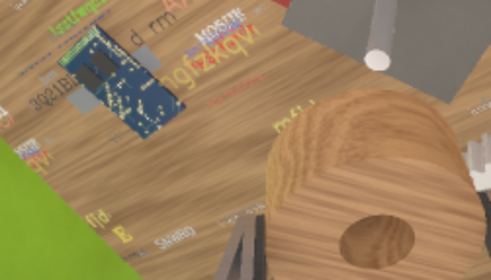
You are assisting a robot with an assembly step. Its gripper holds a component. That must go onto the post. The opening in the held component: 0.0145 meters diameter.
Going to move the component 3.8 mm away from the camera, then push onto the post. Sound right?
Not yet. That move goes the wrong way. Tilt the component's back end 16° left, pivoting on its leading end. Shift the component 3.8 mm towards the camera. Then push it straight on.
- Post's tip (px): (377, 60)
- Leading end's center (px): (363, 166)
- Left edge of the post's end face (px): (365, 58)
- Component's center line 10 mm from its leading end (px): (370, 208)
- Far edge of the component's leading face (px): (353, 235)
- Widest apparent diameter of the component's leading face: 193 px
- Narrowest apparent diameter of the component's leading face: 144 px
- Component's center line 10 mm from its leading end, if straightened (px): (357, 207)
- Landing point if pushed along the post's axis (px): (377, 72)
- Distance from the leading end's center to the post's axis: 3.8 mm
